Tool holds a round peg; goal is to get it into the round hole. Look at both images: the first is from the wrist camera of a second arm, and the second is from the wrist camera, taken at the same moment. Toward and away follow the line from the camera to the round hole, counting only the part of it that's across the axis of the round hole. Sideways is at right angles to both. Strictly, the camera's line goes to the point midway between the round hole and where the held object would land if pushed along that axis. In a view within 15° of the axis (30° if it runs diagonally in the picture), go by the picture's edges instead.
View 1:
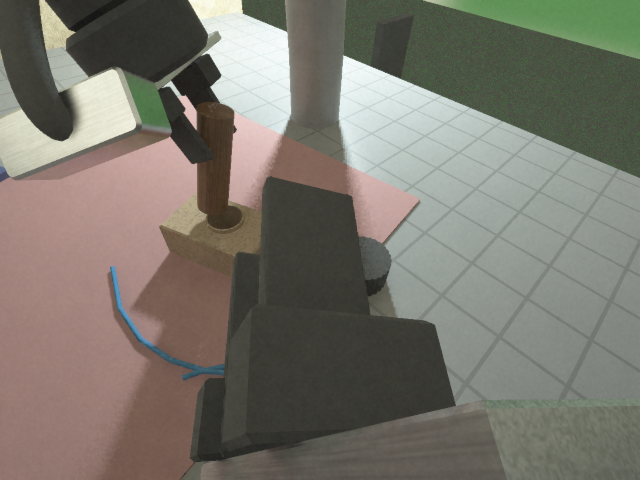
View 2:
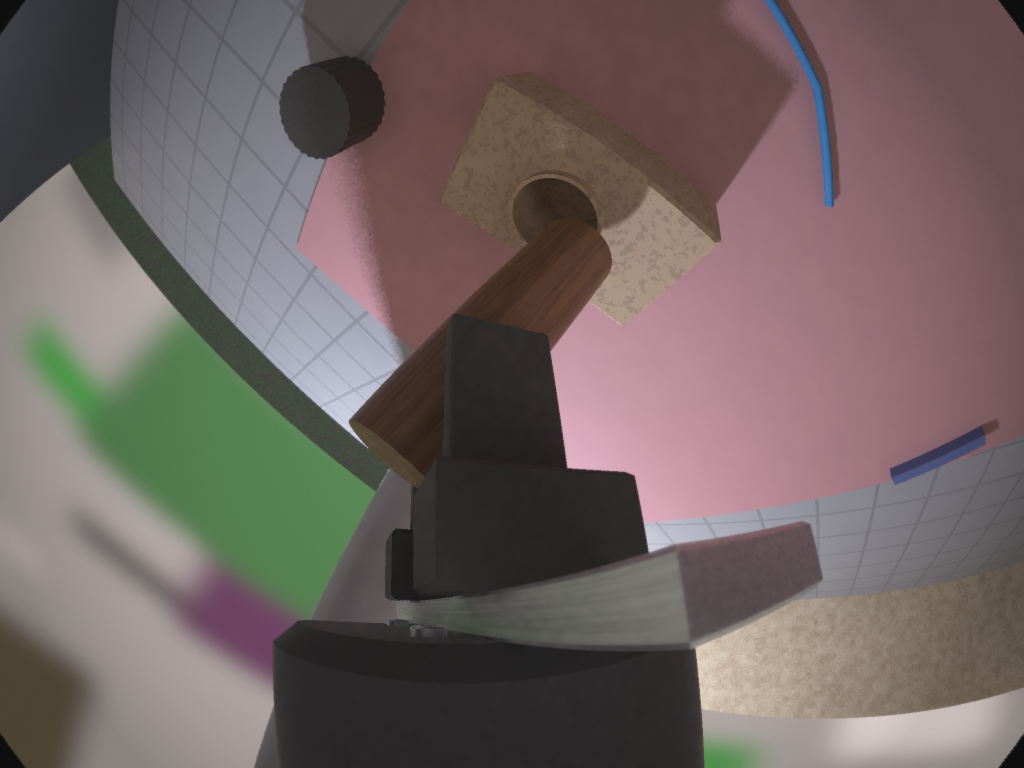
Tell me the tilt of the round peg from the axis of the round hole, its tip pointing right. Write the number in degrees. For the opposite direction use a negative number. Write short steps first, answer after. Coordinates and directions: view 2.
Tip at x=575, y=253
50 mm back along its center line: x=484, y=354
If it were straight, that would be at x=520, y=360
The difference has a component of 33.6 px left
At about 4.23 px/mm, that's 33.6 / 4.23 = 7.9 mm
Its rear end leans asin(7.9 / 50) = 9° that way, so its tip points right
Answer: 9

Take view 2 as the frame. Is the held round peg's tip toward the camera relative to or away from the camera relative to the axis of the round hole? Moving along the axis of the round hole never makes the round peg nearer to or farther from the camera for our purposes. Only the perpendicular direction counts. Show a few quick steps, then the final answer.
View 2: tip at x=575, y=253, round hole at x=553, y=218
View 1: tip at x=212, y=205, round hole at x=224, y=216
Let g be the gap along the axis, d the offset away from view 2's camera, and s the offset to the right in view 2
s ≈ 11.9 mm
In view 2 it looks 5.0 mm out along the axis: 0.5 g + 0.86 d - 0.08 s = 5.0
In view 1 it looks 11.4 mm out along the axis: 0.73 g + 0.54 d + 0.42 s = 11.4
Solving: g = 6.4 mm, d = 3.2 mm
Answer: away

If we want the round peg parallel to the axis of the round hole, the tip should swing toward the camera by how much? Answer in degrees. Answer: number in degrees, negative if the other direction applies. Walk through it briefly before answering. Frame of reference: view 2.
Tip at x=575, y=253
50 mm back along its center line: x=484, y=354
If it were straight, that would be at x=520, y=360
The difference has a component of 16.7 px away from the camera
At about 2.62 px/mm, that's 16.7 / 2.62 = 6.4 mm
Its rear end leans asin(6.4 / 50) = 7° that way, so its tip points toward the camera
Answer: -7

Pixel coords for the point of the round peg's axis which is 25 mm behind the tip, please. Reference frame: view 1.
x=213, y=181

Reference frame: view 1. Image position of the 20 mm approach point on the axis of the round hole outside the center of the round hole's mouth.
x=220, y=199

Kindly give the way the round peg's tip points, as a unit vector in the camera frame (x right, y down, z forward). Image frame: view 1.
[-0.23, 0.70, 0.67]

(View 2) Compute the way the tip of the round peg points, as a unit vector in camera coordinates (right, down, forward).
[0.54, -0.69, 0.48]

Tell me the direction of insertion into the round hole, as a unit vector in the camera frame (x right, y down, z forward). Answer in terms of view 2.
[0.37, -0.73, 0.58]

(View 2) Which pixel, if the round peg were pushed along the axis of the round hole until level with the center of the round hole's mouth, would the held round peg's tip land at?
x=580, y=244

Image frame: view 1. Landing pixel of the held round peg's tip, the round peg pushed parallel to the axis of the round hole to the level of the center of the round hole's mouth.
x=214, y=211
